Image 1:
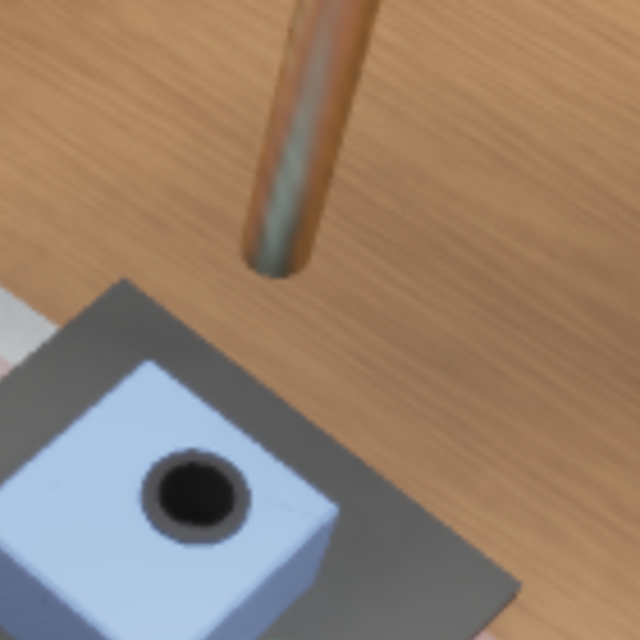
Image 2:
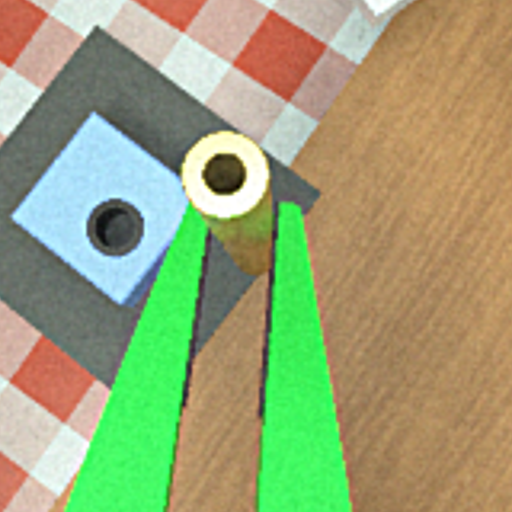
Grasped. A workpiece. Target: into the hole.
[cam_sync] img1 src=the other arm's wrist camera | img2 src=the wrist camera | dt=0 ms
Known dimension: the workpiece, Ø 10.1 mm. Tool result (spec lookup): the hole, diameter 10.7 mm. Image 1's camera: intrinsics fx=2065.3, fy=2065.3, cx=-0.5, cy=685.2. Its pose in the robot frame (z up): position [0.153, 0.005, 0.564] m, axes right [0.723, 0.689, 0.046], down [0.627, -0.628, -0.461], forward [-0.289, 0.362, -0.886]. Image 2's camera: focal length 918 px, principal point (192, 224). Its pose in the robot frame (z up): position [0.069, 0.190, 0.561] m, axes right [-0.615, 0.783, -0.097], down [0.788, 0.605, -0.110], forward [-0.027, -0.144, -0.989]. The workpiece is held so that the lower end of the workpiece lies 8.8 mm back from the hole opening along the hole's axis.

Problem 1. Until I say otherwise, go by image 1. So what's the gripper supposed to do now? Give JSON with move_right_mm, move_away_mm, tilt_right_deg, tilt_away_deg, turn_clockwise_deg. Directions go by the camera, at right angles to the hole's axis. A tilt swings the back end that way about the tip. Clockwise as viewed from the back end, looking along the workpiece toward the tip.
{"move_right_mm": -2.4, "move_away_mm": -37.1, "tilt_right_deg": 0, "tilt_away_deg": 0, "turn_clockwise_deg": 0}
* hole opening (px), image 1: (196, 495)
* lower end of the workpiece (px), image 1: (275, 250)
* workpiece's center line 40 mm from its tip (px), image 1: (328, 39)
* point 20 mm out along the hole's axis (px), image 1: (216, 409)
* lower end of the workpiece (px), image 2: (255, 255)
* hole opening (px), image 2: (114, 227)
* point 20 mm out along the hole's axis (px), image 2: (99, 218)
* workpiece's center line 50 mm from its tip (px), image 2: (247, 235)
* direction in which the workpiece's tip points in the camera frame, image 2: [0.10, 0.11, 0.99]
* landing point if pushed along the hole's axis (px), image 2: (256, 257)
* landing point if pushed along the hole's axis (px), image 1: (265, 289)
